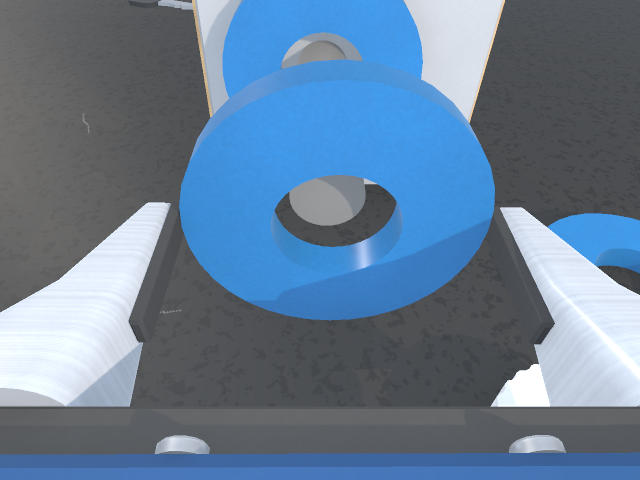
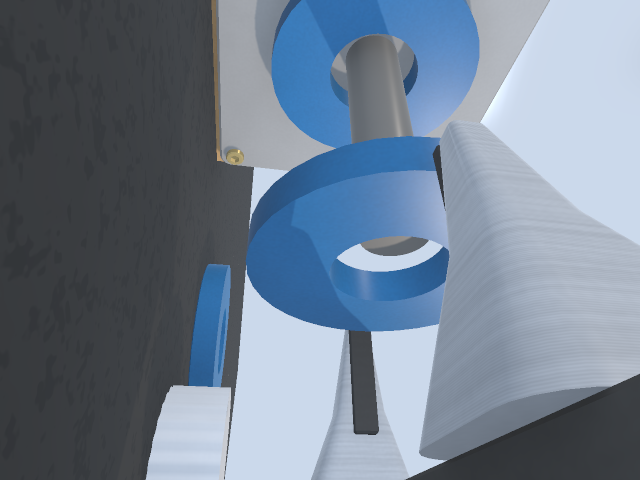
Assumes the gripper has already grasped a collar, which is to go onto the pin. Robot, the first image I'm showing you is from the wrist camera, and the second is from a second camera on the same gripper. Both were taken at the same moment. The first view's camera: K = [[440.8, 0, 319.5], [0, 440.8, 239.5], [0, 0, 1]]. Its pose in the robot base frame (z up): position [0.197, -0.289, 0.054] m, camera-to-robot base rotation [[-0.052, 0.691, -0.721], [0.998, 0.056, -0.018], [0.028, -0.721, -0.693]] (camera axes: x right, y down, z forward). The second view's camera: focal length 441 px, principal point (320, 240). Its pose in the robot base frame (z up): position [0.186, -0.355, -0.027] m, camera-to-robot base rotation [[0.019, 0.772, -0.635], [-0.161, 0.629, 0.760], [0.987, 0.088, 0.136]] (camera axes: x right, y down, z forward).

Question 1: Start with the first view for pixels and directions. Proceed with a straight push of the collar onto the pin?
Yes. It's lined up and straight, so slide it straight on.
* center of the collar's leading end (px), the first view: (335, 203)
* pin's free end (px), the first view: (327, 197)
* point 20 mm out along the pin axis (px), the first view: (330, 273)
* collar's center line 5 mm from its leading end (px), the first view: (336, 219)
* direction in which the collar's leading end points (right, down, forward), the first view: [-0.02, -0.69, 0.72]
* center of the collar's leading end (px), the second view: (387, 240)
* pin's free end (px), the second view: (395, 236)
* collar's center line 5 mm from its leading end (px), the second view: (389, 261)
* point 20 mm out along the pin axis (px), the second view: (407, 326)
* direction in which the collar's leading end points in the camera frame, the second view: [-0.01, -0.81, 0.58]
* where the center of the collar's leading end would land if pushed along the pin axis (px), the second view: (387, 239)
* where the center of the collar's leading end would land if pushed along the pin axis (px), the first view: (335, 202)
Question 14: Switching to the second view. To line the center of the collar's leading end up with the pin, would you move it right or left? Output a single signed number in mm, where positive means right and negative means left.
2
